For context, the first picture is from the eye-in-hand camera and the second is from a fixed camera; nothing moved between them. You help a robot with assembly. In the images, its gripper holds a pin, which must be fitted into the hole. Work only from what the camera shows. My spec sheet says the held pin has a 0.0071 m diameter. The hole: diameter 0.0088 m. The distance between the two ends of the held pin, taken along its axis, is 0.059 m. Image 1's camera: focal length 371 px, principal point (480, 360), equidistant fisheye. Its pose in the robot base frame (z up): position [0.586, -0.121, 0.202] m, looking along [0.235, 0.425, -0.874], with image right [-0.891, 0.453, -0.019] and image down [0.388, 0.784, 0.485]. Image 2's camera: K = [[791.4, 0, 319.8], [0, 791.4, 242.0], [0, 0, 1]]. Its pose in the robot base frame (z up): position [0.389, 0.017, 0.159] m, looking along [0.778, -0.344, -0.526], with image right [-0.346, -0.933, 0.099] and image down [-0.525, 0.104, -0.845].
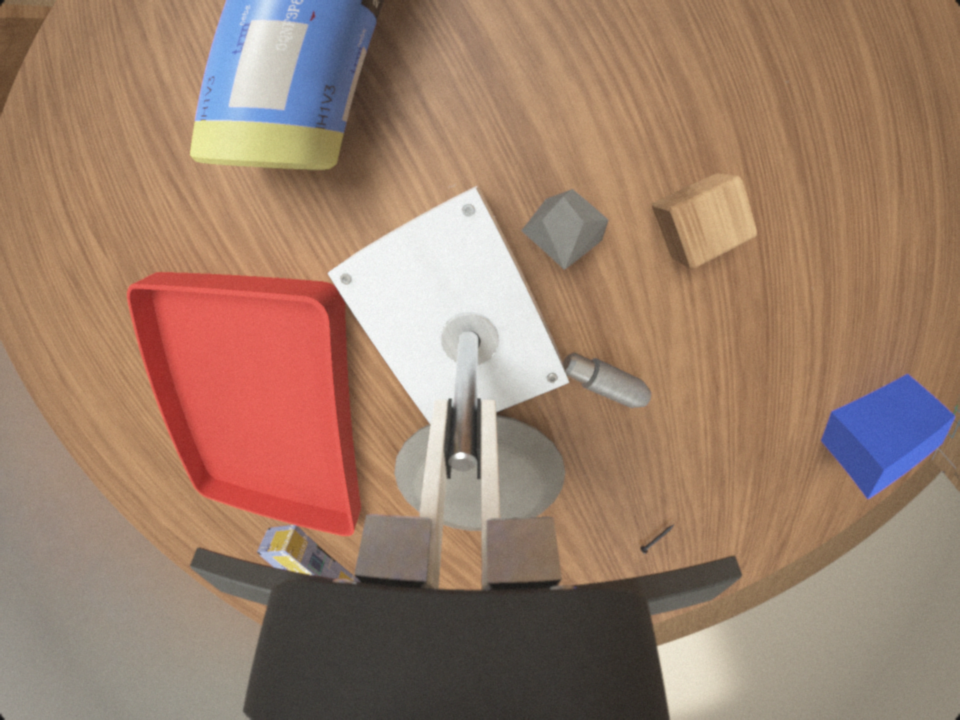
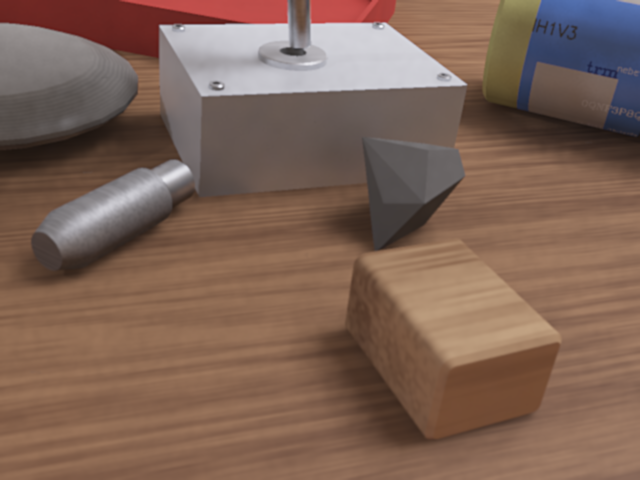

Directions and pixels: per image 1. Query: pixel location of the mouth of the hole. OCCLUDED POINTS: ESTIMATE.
(469, 341)
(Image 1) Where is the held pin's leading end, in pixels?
(468, 338)
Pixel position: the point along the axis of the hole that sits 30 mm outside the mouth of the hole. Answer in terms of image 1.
(465, 384)
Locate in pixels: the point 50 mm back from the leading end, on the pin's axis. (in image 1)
(463, 439)
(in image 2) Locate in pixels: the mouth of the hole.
(293, 51)
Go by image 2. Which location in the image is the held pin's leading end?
(300, 46)
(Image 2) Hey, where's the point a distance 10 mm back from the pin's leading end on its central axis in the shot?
(299, 15)
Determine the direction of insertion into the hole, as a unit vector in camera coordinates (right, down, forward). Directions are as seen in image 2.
[-0.10, 0.84, 0.53]
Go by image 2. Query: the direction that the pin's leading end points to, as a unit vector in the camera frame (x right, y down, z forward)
[0.02, 0.85, 0.53]
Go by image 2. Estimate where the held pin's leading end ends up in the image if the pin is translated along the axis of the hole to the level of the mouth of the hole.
(299, 52)
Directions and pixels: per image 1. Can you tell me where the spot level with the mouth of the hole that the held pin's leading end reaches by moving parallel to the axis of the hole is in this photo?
(468, 336)
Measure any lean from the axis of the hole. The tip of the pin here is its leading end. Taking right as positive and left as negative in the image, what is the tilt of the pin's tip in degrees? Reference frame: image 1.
-2°
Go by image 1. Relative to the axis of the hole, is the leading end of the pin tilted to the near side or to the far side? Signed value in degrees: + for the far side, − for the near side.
-6
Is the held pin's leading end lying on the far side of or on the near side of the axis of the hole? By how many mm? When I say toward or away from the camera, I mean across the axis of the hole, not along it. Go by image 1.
Near side, 2.0 mm
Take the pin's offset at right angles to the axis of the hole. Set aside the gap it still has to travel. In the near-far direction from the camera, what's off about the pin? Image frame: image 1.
It's too near the camera.
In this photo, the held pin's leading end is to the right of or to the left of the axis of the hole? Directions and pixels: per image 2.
Right
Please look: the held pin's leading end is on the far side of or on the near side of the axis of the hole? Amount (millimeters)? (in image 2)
0.0 mm
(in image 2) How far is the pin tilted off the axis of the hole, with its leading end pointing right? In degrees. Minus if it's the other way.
7
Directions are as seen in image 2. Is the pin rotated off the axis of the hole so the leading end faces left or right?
Right
